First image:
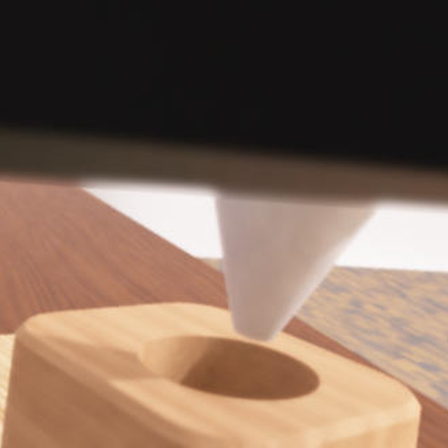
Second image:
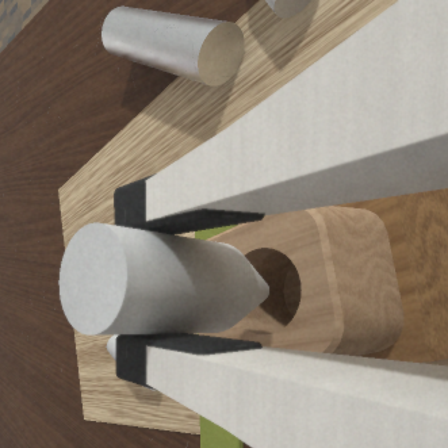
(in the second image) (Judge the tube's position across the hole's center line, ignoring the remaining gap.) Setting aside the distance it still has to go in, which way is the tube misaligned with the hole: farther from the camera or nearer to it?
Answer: Nearer
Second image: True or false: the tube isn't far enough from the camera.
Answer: True
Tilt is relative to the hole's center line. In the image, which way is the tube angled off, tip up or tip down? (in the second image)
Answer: Tip down
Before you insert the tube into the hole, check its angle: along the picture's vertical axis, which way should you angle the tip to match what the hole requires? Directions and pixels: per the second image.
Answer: Up
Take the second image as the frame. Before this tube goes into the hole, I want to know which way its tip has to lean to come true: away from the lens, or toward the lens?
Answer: Toward the lens
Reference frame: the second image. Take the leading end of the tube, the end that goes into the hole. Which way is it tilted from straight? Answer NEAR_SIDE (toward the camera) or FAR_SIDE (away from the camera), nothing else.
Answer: FAR_SIDE
